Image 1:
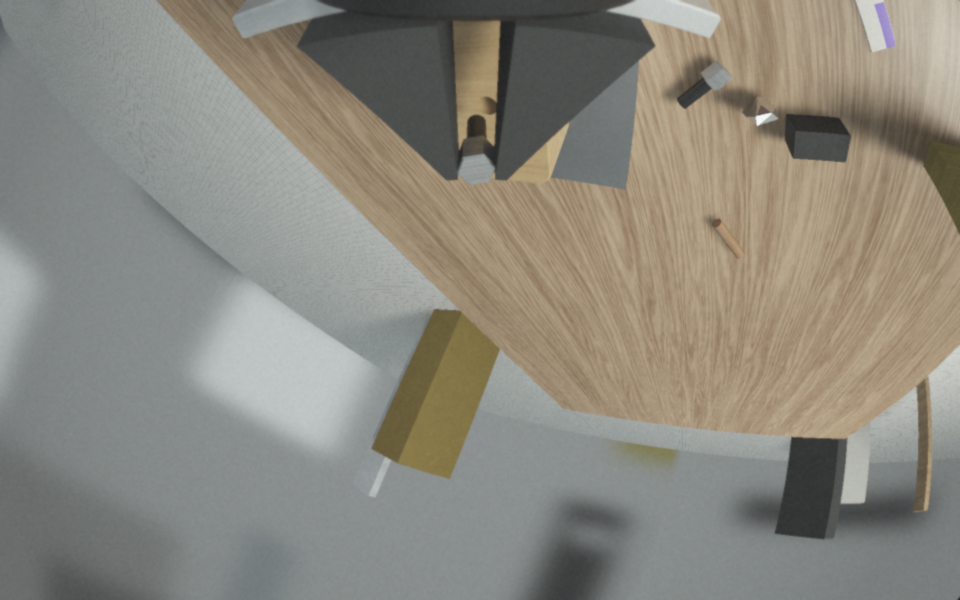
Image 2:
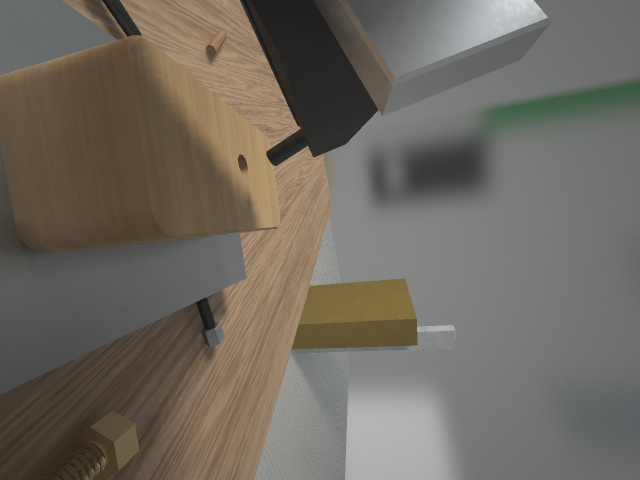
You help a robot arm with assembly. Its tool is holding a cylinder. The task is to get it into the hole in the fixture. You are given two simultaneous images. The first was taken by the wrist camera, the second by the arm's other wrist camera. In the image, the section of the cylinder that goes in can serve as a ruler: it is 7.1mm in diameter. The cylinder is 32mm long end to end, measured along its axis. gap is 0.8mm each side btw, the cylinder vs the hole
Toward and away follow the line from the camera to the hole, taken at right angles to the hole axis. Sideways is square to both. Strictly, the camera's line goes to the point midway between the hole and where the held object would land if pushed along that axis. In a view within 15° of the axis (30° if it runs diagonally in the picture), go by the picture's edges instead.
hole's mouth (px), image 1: [487, 105]
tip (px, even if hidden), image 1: [476, 122]
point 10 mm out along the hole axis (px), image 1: [478, 118]
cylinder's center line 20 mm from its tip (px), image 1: [476, 150]
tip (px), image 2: [270, 159]
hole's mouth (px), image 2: [243, 164]
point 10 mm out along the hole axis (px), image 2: [265, 160]
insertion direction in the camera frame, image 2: [-0.98, 0.11, 0.19]
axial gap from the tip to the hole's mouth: 1.3 cm
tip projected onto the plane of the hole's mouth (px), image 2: [243, 164]
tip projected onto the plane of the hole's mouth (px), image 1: [487, 105]
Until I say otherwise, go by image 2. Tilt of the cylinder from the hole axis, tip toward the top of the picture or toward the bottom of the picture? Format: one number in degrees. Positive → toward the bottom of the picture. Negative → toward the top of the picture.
21
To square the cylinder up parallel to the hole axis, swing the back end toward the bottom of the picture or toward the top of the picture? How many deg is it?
down, 21 degrees
